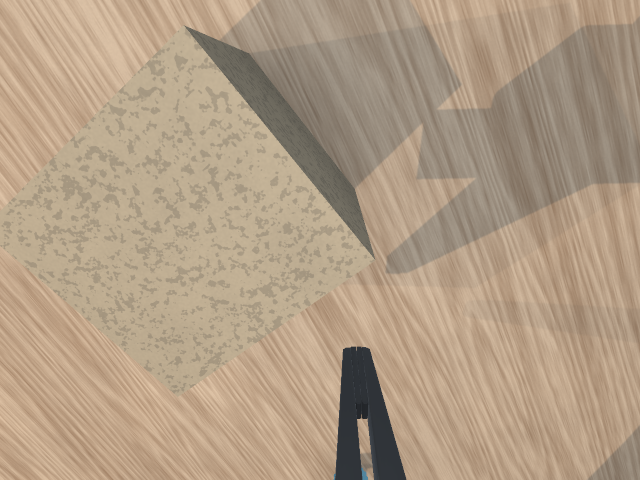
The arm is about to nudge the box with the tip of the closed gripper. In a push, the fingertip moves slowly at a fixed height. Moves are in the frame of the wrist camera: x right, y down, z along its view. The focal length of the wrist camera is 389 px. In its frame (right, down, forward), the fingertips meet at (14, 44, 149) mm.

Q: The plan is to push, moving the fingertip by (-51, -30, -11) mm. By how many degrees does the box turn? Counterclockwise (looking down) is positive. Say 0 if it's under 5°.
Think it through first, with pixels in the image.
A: The push goes from (355, 353) to (214, 278).
In the image, it goes mostly left.
The center of mass is at (217, 203).
The push's line passes below the center of mass.
Pushing left, below the center of mass, turns it clockwise.
Answer: -20

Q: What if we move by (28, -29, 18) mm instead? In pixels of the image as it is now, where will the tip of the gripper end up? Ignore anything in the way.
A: (416, 274)

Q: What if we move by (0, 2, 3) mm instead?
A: (355, 355)
